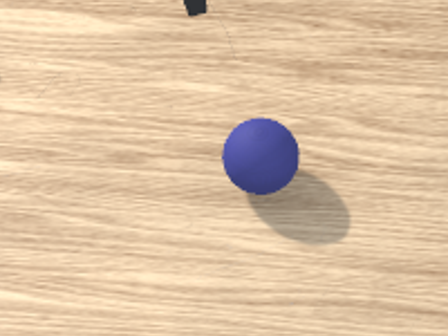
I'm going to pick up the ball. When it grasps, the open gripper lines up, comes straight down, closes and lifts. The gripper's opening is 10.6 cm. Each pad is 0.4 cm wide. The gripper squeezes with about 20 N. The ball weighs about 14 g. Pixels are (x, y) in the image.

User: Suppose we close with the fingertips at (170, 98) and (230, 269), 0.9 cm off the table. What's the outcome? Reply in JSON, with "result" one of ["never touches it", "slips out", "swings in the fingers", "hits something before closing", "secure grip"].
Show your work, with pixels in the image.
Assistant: Way in: clear.
Between the pads: nothing. They close 0.9 cm to the side of it.
Answer: {"result": "never touches it"}
